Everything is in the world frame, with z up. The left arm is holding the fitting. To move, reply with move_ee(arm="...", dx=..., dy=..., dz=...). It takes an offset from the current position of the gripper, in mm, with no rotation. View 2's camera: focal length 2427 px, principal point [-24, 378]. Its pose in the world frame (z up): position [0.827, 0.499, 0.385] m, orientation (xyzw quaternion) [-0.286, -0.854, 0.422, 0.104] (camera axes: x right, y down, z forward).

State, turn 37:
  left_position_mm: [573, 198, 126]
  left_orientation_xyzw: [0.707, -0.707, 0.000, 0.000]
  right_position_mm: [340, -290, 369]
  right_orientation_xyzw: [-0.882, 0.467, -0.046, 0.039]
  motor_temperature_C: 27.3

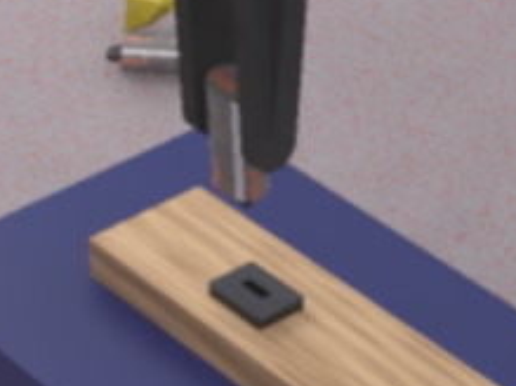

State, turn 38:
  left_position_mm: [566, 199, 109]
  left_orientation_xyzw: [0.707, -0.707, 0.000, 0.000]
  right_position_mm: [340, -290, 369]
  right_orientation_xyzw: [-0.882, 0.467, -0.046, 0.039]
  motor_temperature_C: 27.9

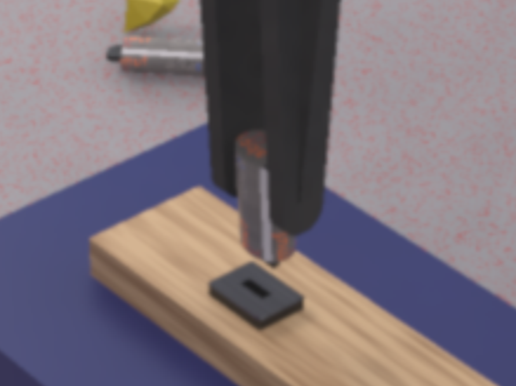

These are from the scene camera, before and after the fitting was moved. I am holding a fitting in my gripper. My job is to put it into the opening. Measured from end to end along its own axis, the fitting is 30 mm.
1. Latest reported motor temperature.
27.9 C

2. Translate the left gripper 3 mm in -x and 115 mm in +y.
move_ee(arm="left", dx=-3, dy=115, dz=0)

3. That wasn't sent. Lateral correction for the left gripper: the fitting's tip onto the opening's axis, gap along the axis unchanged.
move_ee(arm="left", dx=0, dy=-4, dz=0)
